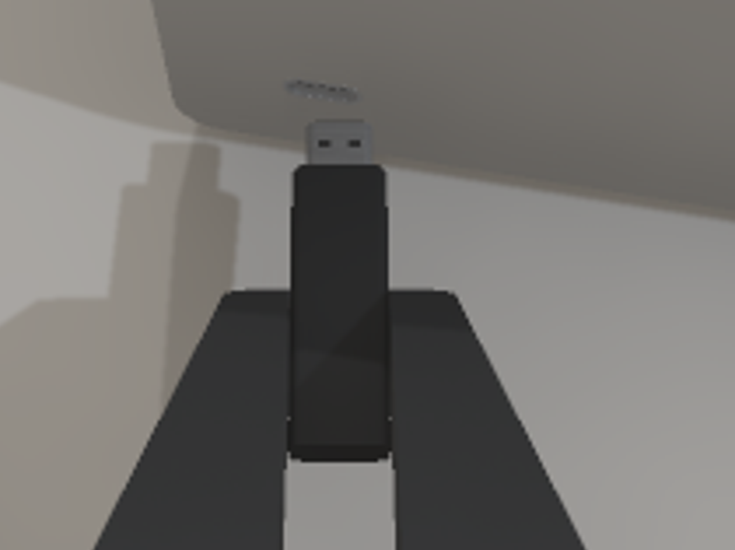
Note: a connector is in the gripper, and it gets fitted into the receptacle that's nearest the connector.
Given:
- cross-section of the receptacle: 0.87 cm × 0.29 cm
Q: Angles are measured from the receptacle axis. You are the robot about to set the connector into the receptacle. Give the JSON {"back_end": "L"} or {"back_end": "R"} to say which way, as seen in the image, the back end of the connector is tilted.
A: {"back_end": "R"}

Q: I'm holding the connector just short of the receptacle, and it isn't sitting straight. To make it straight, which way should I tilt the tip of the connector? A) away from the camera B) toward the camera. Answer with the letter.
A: B

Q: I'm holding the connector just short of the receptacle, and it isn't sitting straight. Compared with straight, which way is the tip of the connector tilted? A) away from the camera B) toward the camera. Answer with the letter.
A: A

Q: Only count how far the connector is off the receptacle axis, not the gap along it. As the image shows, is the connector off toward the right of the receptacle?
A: Yes

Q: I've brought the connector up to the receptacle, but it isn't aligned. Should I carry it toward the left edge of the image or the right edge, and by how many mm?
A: The left edge, 2.9 mm

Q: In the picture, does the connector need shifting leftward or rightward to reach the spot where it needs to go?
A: It needs shifting leftward.
